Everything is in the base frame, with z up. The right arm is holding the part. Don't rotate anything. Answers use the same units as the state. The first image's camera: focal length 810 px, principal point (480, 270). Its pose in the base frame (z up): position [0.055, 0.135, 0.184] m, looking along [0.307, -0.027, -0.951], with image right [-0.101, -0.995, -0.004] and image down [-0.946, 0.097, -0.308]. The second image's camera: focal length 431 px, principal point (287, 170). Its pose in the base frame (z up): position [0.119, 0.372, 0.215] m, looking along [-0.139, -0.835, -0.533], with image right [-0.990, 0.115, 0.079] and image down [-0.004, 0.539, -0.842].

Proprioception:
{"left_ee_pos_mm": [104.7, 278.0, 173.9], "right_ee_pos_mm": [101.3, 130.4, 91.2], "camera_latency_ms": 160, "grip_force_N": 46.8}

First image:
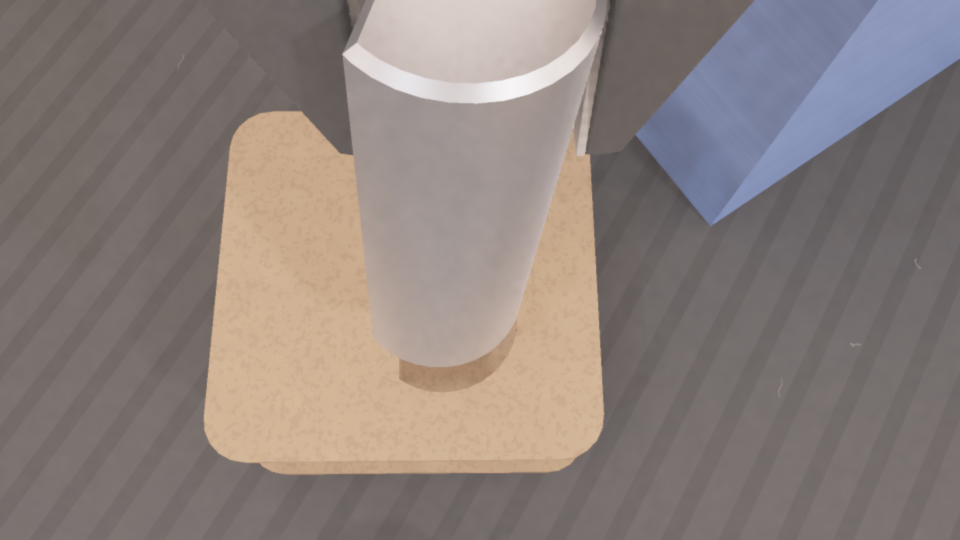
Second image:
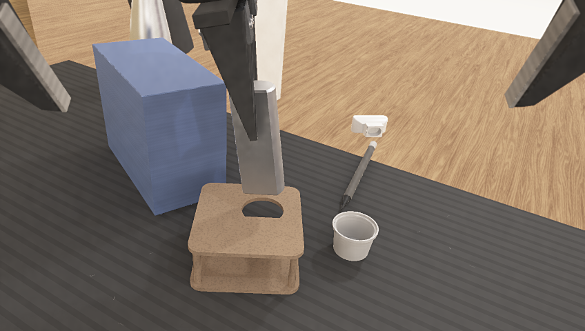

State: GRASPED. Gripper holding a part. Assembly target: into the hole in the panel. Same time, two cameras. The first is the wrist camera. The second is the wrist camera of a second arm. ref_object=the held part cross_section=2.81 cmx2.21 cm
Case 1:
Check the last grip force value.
46.8 N

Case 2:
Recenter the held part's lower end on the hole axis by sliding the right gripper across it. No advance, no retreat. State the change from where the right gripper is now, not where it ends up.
[-0.2, 0.0, 0.0]

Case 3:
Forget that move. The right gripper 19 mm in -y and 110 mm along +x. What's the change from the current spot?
[110.0, -19.0, 0.0]
